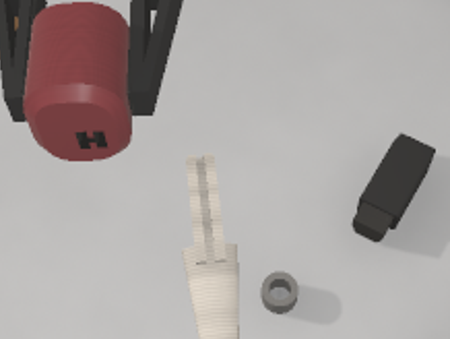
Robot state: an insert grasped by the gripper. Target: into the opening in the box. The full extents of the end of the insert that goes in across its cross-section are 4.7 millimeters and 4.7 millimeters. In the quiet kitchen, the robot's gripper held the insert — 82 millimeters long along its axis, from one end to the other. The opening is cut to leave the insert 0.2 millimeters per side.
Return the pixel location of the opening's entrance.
(91, 140)
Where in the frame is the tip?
(200, 159)
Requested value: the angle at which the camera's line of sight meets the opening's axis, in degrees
54°
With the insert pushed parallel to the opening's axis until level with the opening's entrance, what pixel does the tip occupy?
(199, 118)
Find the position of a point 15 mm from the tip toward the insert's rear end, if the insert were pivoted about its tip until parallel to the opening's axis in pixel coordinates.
(200, 238)
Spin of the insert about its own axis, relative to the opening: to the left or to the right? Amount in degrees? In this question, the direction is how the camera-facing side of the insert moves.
Unclear from this view: probably between 6° left and 25° right. A closer look or another angle would help.
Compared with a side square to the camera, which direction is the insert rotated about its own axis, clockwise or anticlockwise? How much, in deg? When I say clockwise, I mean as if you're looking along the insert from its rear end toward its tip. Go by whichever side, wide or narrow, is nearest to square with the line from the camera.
Can't tell exactly from this view: probably between 26° clockwise and 5° anticlockwise. I'd look again from closer, or from another side.
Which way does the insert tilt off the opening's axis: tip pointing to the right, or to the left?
Left
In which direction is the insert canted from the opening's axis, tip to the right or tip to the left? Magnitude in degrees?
Left, 6°
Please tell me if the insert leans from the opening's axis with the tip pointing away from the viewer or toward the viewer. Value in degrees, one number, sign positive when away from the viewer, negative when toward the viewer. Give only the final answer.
-8
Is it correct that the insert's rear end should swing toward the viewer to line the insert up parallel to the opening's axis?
Yes
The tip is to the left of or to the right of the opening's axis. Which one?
Right
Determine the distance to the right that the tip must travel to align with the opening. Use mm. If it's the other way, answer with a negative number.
-19
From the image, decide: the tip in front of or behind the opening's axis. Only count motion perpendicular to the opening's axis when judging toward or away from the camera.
In front
